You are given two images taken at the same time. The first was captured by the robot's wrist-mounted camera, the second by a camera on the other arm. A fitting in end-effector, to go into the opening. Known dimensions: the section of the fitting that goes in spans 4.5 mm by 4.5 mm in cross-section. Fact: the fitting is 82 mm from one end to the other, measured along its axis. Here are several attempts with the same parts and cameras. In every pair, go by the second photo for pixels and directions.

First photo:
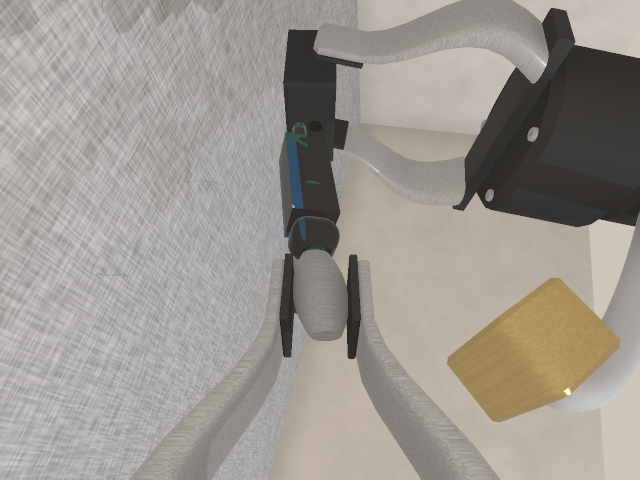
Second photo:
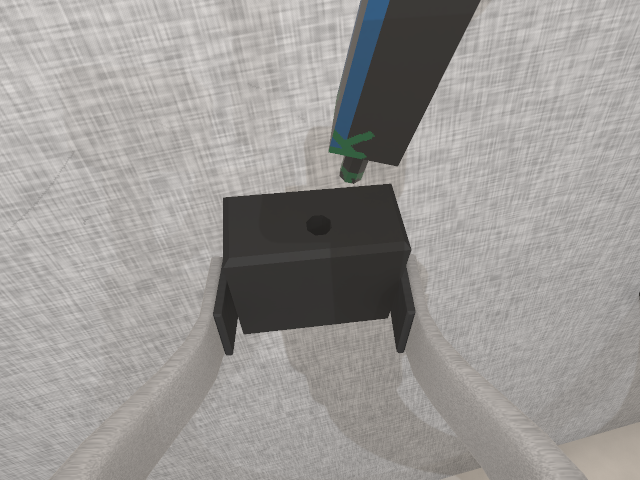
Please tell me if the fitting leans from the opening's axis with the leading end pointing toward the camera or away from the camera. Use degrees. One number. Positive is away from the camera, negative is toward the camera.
5.5
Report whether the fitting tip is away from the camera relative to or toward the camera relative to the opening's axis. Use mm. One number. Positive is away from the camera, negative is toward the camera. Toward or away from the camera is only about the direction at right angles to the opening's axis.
6.7
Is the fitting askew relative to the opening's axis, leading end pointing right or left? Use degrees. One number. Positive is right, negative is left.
-8.3
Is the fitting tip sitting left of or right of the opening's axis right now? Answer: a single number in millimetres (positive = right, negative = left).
5.6
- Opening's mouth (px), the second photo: (318, 225)
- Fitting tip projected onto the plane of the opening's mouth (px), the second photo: (347, 202)
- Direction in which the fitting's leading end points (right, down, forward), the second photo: [-0.16, 0.48, 0.86]
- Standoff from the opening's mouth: 8.5 mm

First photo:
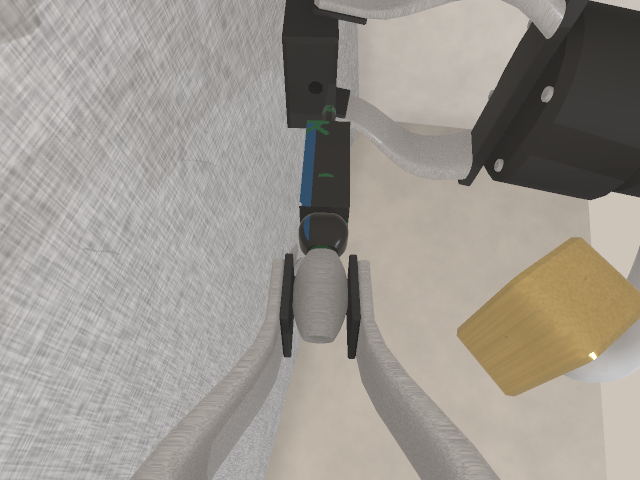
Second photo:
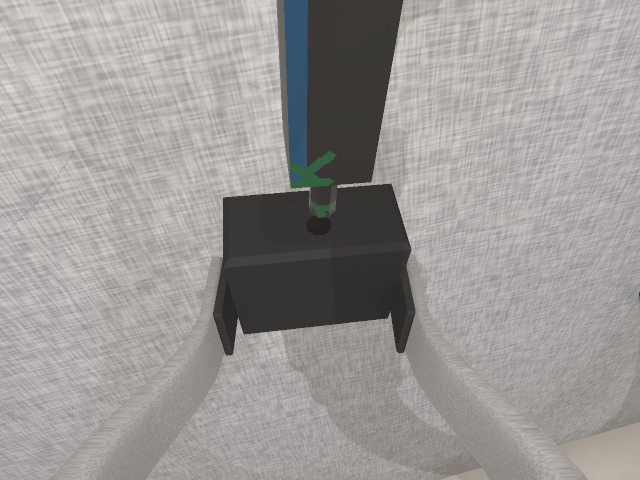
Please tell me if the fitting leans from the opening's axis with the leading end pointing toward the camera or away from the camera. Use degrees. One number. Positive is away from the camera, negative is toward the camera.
-1.7
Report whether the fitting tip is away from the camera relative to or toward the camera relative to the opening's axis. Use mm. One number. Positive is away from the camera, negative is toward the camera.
-5.0
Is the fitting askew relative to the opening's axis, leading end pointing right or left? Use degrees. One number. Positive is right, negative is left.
-0.4
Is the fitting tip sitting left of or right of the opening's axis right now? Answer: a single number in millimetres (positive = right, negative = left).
0.5
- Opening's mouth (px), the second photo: (318, 225)
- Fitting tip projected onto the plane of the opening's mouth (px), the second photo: (320, 244)
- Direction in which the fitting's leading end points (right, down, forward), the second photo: [-0.03, 0.60, 0.80]
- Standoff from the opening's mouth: 11.5 mm

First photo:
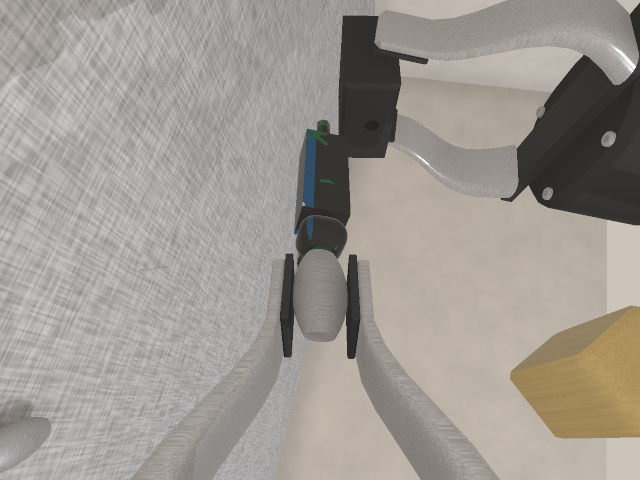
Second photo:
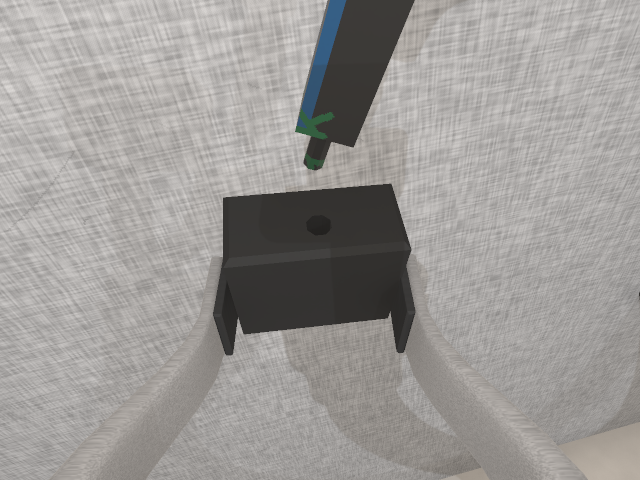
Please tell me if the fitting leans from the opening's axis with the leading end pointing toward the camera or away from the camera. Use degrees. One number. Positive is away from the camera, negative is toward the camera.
-1.9
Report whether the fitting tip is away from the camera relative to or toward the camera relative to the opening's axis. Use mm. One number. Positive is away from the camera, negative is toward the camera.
17.2
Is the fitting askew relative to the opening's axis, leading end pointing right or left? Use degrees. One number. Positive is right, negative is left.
-13.3
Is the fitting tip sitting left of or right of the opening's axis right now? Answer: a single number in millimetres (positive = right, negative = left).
-1.6
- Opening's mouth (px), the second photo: (318, 225)
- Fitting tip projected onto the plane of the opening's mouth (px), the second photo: (312, 165)
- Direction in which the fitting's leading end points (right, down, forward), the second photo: [-0.25, 0.58, 0.77]
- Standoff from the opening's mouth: 0.7 mm

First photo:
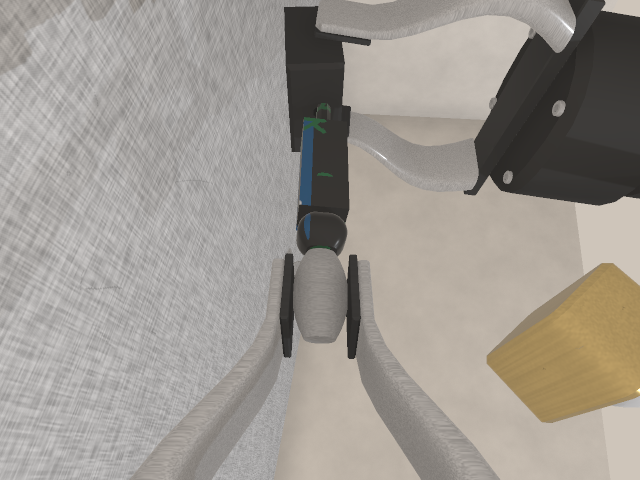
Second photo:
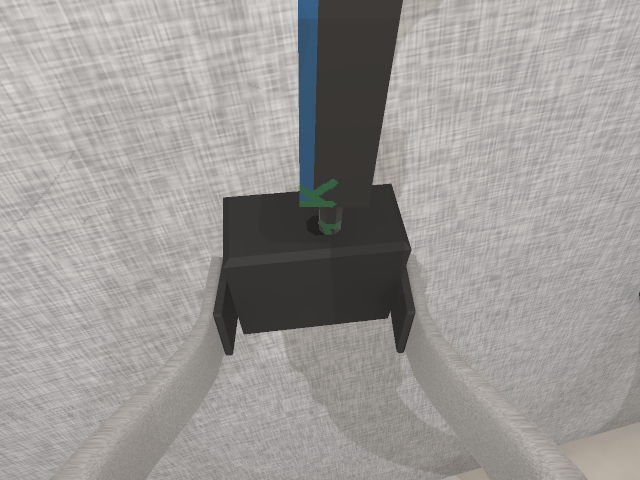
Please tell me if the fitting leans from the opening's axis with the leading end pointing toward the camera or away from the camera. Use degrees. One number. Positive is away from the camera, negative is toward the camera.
-4.5
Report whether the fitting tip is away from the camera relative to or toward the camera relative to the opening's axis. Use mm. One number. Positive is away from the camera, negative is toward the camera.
-0.5
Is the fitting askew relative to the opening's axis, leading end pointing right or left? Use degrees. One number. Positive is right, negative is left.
-0.3
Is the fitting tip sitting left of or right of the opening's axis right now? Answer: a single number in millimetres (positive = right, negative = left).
2.2
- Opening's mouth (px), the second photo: (318, 225)
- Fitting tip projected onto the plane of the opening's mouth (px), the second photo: (329, 227)
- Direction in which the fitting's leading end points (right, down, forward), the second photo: [-0.03, 0.64, 0.77]
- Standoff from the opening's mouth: 0.3 mm

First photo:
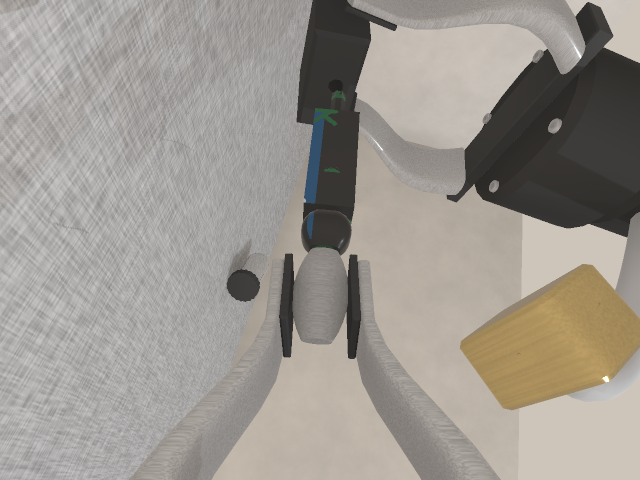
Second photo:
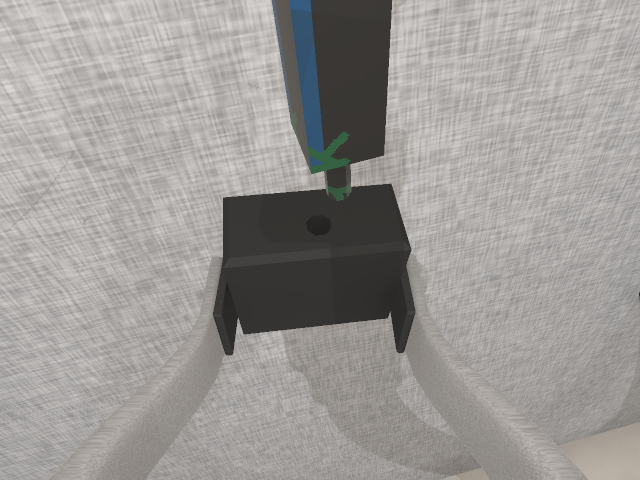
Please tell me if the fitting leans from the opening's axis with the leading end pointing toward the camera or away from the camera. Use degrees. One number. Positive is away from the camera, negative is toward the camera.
-2.1
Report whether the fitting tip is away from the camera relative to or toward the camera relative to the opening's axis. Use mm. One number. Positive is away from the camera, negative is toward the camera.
0.6
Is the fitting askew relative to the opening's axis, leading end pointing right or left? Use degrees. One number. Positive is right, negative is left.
5.7
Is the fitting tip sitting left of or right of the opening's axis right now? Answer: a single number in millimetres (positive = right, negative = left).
3.5
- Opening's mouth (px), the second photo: (318, 225)
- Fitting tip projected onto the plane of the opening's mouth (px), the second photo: (336, 223)
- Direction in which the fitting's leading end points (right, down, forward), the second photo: [0.08, 0.61, 0.79]
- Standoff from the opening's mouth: 9.9 mm
